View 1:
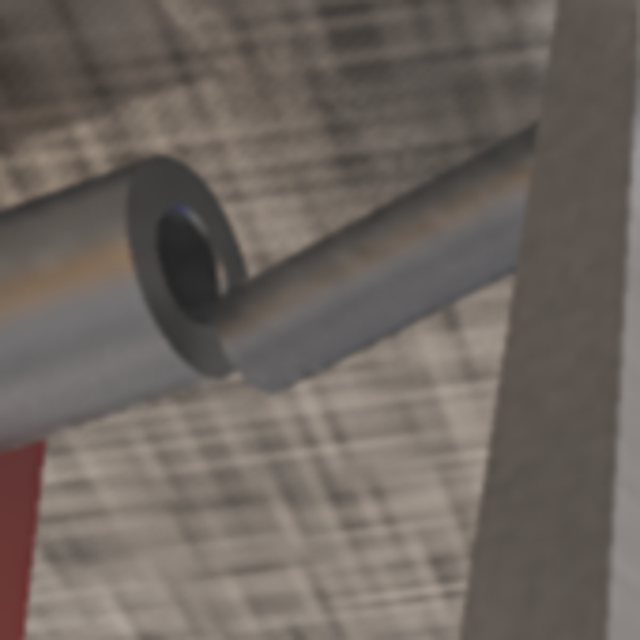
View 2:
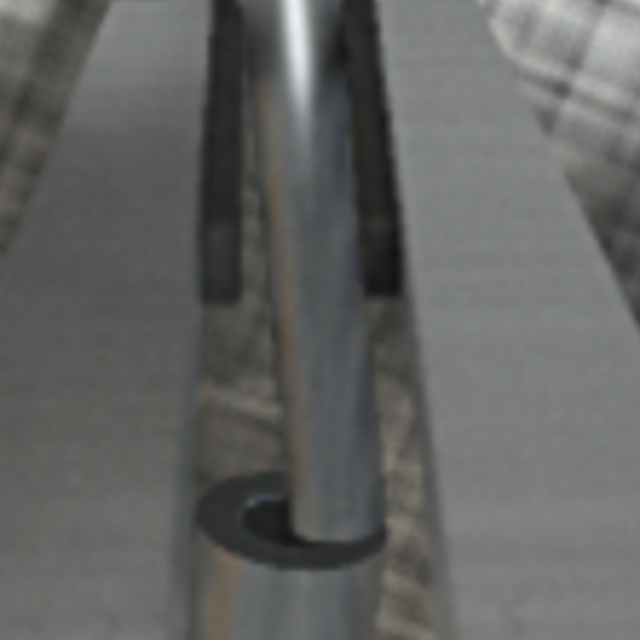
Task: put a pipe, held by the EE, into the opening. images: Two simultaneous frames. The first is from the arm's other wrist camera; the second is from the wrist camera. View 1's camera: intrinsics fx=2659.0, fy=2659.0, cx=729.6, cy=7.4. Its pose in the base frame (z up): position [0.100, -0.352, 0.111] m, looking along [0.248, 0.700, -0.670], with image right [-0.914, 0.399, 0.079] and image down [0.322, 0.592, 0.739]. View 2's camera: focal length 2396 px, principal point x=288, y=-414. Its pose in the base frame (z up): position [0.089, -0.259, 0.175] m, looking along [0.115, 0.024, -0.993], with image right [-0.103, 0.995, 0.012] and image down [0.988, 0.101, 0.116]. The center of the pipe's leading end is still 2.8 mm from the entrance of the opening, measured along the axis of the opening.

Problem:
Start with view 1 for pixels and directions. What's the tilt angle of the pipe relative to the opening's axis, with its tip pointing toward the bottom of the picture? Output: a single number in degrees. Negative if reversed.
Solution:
8

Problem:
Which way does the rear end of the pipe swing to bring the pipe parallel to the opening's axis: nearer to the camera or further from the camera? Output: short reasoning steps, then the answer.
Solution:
If it were straight, the pipe would be seen about 64° from end-on
It's seen about 56° from end-on
Its rear end leans 64 - 56 = 8° nearer to the camera, so its tip points further from the camera
Final answer: Further

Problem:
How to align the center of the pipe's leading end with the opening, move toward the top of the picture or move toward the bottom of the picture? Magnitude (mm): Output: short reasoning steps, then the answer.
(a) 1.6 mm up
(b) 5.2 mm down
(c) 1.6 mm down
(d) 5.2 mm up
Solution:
Tip at x=256, y=339, opening at x=191, y=265
Gap along the axis ≈ 2.8 mm
Pushed straight in, it lands at x=214, y=354
Its miss has a component of 91.0 px toward the bottom of the picture
Scale that way ≈ 17.44 px/mm
Offset = 91.0 / 17.44 = 5.2 mm
Final answer: d
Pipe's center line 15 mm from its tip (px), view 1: x=462, y=231
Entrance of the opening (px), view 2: x=291, y=519
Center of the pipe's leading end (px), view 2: x=338, y=517
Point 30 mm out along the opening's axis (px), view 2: x=336, y=100
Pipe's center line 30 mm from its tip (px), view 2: x=298, y=83
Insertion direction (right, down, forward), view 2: [-0.10, 0.99, 0.11]
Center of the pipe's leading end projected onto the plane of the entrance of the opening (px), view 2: x=334, y=556

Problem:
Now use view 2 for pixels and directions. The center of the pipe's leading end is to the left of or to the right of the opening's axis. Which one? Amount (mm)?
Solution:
Right, 3.2 mm

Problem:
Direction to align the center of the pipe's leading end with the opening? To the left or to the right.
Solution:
Left

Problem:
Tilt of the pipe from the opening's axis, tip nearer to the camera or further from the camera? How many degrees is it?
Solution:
0 degrees
